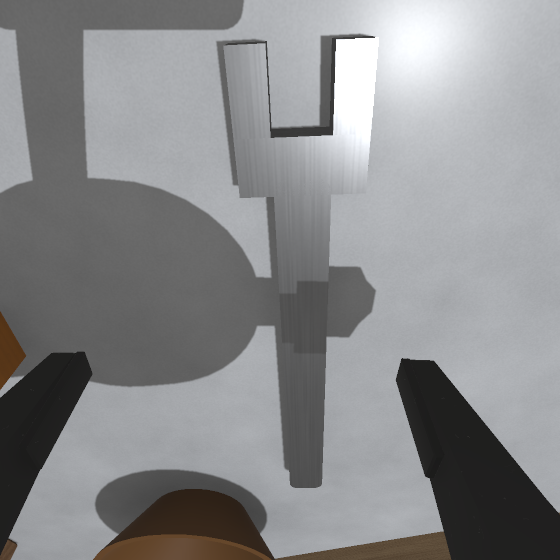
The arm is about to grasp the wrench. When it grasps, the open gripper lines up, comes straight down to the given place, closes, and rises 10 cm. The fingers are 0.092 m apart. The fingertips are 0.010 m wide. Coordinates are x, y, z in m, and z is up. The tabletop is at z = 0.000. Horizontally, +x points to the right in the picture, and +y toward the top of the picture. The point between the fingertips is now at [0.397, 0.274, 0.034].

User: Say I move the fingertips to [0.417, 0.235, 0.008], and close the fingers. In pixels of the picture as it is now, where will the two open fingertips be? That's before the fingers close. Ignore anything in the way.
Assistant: [191, 383] and [415, 388]

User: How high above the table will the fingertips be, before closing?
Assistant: 0.008 m

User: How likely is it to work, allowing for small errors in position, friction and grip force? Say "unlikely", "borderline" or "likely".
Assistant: borderline

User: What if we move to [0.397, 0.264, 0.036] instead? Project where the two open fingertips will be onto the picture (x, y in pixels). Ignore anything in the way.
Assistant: [94, 390] and [394, 396]

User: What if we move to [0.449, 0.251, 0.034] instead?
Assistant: [265, 412] and [543, 418]

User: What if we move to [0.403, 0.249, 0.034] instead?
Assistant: [126, 415] and [401, 421]

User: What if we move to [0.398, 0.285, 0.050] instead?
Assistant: [53, 378] and [424, 386]
